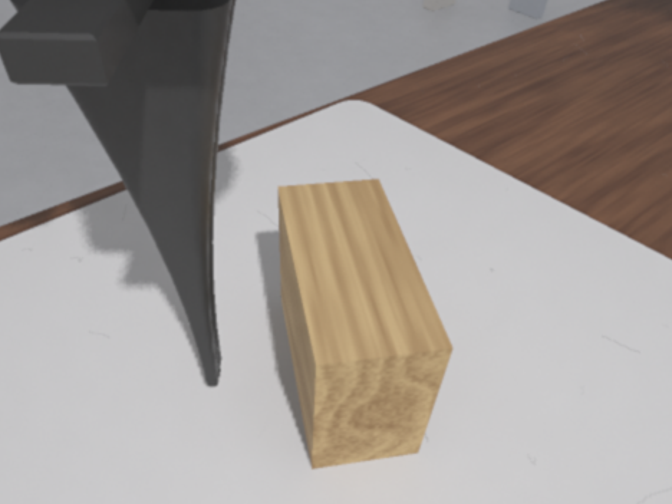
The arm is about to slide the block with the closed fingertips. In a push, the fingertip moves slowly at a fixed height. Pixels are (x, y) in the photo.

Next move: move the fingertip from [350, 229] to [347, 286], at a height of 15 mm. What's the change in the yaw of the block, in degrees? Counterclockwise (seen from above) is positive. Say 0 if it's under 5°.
0

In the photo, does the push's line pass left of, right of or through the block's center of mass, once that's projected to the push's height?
Through it

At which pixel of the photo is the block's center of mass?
[346, 317]
